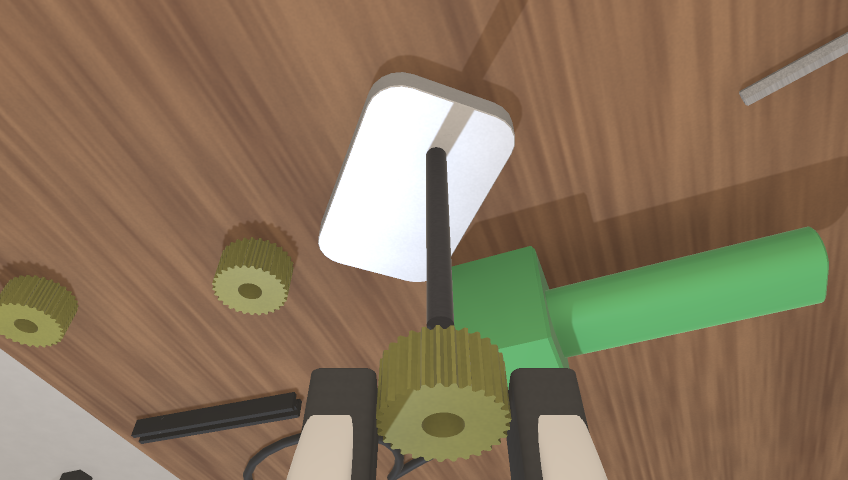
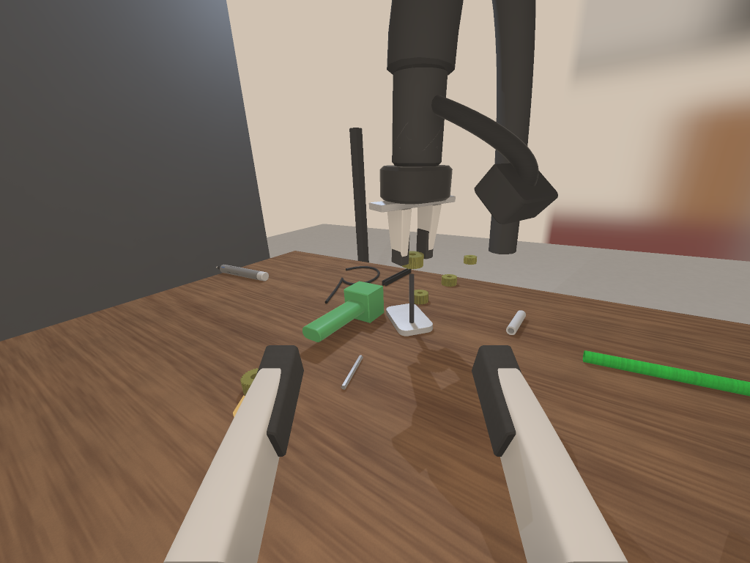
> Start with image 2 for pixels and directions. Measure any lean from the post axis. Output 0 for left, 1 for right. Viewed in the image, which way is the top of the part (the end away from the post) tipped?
1

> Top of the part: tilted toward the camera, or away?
Toward

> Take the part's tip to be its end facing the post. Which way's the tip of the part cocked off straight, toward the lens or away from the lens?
Away

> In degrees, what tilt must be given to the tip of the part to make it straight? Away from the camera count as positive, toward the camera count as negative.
-2°
